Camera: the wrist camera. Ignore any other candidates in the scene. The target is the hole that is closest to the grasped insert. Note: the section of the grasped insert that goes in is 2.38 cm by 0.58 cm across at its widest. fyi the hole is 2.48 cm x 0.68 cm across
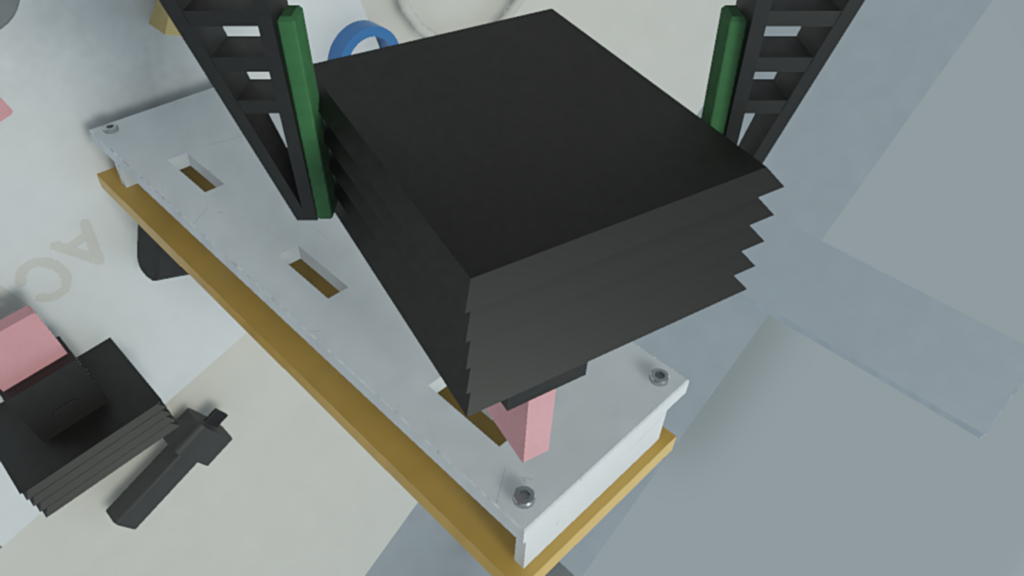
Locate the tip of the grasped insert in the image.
(505, 416)

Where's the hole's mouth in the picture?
(473, 407)

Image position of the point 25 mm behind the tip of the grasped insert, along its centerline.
(509, 337)

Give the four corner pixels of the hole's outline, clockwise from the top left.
(428, 385), (449, 370), (520, 430), (499, 446)

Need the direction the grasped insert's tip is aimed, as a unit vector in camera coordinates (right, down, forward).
[-0.03, 0.71, 0.71]

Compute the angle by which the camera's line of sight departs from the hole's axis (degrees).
38.0

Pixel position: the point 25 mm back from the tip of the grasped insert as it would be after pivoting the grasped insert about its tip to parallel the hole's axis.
(510, 334)

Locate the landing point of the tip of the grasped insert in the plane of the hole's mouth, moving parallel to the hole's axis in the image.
(503, 459)

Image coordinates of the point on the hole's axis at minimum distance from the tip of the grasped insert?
(473, 363)

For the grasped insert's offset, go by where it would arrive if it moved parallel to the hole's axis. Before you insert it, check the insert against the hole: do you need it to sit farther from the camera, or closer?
Farther

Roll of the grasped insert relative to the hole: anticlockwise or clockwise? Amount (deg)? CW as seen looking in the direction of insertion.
14.7° clockwise

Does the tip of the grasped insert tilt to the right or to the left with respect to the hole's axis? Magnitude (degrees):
0.3° right

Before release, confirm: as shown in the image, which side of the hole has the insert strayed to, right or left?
Right

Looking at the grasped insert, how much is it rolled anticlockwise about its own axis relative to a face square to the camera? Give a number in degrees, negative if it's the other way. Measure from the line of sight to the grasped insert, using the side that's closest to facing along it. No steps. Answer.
32.4

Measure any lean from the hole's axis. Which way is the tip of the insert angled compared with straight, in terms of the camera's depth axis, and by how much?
Away from the camera, 2.2°

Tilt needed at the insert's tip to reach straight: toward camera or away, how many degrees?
Toward, 2.2°

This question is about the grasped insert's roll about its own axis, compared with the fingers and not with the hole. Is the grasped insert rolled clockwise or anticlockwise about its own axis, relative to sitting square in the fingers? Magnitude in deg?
30.4° anticlockwise
